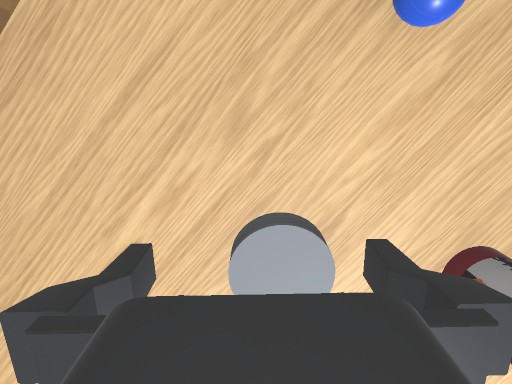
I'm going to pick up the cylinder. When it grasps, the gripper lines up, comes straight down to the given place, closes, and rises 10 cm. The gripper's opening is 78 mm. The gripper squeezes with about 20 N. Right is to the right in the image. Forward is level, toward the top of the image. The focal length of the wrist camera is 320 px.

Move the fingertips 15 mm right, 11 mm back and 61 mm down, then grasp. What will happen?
It slips out as the fingers close.
